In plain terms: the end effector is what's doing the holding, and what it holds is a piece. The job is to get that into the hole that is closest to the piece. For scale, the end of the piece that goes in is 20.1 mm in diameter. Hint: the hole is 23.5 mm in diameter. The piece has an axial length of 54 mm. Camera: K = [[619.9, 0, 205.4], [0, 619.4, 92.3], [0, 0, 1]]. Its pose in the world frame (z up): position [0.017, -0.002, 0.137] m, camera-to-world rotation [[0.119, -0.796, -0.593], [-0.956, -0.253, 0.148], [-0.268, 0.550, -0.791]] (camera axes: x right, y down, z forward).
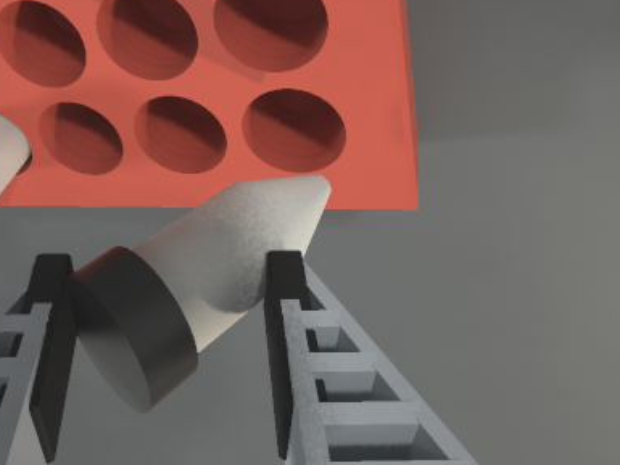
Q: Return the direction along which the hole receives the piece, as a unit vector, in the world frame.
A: [0.00, 0.00, -1.00]
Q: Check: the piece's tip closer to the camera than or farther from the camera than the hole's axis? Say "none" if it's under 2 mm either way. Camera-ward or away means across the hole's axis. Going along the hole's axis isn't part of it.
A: none
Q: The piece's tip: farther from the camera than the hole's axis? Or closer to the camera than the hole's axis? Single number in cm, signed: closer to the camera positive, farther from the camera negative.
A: -0.1
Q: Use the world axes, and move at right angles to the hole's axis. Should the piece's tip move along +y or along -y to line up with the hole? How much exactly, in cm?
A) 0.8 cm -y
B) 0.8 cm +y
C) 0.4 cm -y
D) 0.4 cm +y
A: B
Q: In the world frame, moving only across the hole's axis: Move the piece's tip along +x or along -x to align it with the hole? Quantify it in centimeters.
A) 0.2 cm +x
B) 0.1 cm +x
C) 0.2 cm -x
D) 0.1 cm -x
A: B
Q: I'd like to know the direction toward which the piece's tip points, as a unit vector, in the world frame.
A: [0.06, -0.53, -0.85]
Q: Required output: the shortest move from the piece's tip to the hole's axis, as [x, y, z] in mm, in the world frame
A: [0.8, 8.3, 0.0]
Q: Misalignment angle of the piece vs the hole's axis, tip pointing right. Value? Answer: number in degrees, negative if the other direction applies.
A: 32
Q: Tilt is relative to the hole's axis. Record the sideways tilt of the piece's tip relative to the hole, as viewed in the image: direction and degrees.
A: Right, 32°
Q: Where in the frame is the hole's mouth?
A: (292, 132)
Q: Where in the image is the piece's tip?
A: (321, 184)
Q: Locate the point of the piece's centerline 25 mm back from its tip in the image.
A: (234, 248)
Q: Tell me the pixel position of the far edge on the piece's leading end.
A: (319, 193)
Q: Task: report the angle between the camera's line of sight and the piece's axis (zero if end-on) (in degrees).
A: 52
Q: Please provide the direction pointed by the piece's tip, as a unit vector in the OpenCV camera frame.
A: [0.74, -0.38, 0.55]
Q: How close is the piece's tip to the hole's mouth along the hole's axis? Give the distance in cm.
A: 1.3 cm
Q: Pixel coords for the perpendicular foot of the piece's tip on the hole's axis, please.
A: (282, 171)
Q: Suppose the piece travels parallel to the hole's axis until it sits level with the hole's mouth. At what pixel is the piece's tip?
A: (328, 145)
